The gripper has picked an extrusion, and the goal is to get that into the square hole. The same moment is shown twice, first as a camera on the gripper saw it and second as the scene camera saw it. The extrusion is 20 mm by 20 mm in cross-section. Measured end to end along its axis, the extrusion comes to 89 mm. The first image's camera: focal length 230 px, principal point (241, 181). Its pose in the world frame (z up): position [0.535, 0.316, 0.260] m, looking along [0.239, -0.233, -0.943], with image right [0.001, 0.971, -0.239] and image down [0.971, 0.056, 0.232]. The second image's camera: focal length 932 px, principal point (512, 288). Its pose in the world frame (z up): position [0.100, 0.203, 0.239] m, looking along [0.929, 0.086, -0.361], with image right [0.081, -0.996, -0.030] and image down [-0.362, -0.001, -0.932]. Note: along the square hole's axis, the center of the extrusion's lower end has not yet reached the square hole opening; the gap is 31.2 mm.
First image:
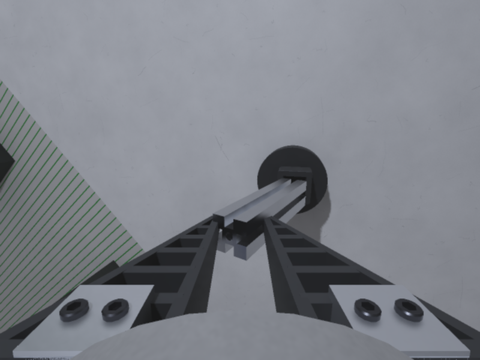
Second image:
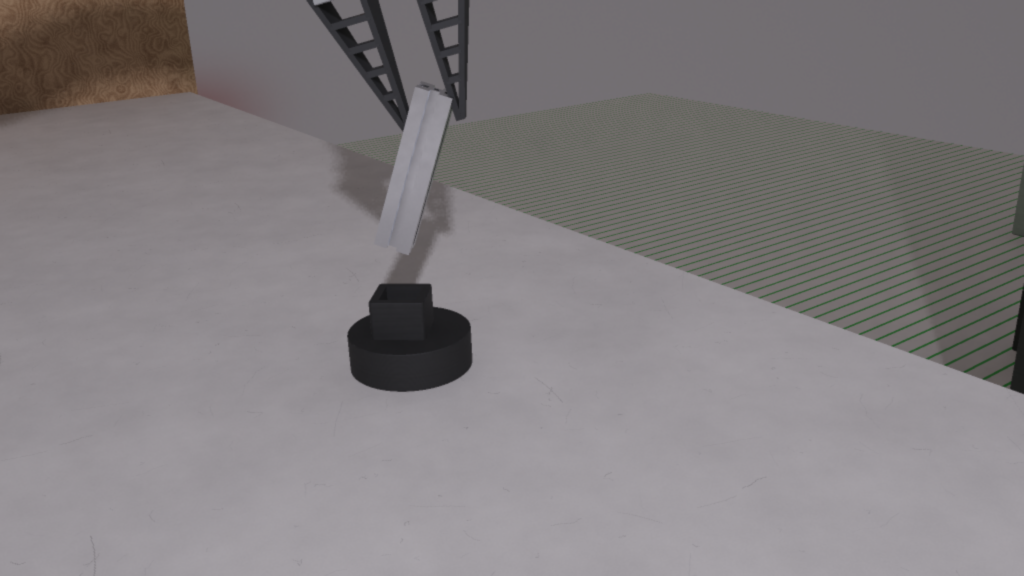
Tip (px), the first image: (293, 191)
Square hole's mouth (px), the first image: (293, 187)
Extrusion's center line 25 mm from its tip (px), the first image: (281, 200)
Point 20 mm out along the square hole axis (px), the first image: (293, 193)
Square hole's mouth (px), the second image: (400, 293)
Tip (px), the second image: (394, 244)
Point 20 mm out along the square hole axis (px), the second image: (398, 260)
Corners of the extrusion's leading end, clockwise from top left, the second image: (381, 233), (415, 244), (408, 255), (373, 244)
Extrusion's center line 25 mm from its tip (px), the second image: (406, 202)
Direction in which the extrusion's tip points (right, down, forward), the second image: [-0.29, 0.89, 0.36]
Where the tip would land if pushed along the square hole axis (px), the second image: (398, 296)
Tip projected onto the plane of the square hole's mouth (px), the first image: (294, 182)
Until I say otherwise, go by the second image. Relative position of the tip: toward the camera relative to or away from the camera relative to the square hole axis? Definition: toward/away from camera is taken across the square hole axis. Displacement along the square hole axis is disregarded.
Toward
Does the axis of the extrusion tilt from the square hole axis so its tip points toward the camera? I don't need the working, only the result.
No
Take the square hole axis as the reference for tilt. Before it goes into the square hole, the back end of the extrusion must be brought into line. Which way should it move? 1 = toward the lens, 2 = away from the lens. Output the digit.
2
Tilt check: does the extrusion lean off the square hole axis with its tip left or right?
Left
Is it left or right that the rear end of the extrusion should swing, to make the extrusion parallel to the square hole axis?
Left
